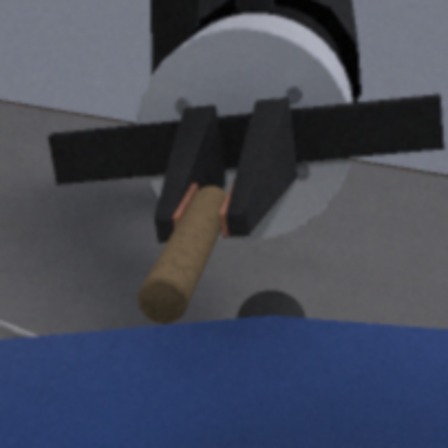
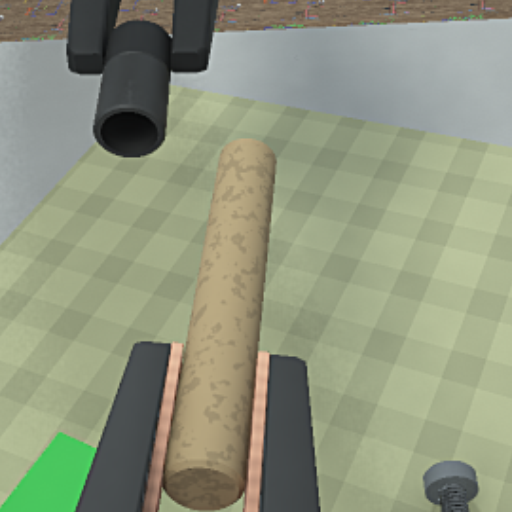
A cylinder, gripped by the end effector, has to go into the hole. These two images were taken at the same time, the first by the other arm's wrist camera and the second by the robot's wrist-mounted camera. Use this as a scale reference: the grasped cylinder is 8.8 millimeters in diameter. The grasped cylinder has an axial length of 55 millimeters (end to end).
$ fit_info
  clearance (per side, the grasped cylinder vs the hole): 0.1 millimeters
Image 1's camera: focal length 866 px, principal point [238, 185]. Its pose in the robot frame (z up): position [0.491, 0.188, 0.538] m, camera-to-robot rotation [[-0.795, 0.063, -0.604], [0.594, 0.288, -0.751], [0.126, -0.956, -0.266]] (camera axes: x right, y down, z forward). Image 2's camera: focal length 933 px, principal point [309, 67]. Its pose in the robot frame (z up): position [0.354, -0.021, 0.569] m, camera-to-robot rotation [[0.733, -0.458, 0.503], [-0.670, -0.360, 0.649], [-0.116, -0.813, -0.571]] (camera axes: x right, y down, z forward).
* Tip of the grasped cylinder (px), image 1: [161, 302]
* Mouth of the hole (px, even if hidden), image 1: [271, 322]
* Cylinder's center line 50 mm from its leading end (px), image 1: [208, 210]
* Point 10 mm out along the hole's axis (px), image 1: [270, 302]
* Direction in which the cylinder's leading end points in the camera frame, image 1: [-0.13, 0.29, -0.95]
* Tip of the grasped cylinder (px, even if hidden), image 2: [248, 158]
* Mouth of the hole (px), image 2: [129, 133]
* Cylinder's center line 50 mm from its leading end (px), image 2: [208, 444]
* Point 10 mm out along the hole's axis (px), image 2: [123, 177]
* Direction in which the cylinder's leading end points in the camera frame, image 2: [0.03, -0.55, 0.84]
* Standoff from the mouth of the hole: 7.5 mm
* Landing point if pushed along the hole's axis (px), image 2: [247, 126]
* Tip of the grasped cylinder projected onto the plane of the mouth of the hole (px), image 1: [156, 317]
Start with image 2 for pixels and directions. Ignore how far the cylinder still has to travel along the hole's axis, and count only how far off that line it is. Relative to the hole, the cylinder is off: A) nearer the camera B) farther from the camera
A
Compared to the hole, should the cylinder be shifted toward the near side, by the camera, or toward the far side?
Toward the far side, 2.6 mm.
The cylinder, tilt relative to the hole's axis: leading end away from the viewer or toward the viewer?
Away
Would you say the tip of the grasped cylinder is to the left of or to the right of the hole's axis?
Right
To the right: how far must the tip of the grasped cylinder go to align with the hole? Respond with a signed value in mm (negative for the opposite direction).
-18.7
